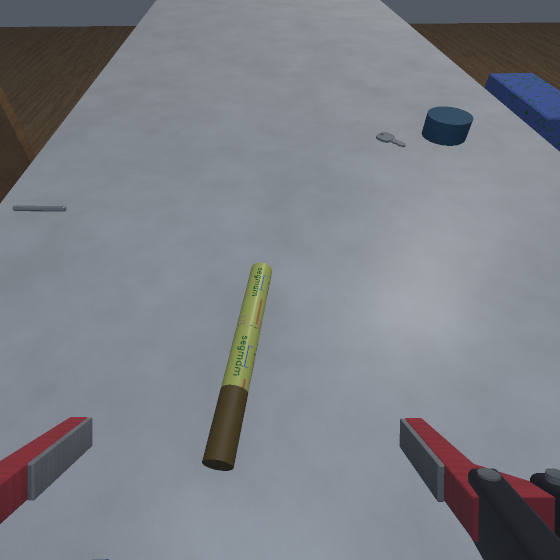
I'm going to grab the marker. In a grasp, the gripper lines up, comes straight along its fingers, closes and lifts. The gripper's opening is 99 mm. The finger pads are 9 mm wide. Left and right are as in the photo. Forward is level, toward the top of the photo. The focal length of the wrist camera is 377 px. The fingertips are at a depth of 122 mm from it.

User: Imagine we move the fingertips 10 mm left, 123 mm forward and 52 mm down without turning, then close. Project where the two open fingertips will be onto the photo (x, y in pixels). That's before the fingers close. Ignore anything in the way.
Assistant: [170, 274] and [323, 274]

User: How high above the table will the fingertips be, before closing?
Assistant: 34 mm

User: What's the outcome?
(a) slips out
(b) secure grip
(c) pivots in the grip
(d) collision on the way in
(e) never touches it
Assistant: e
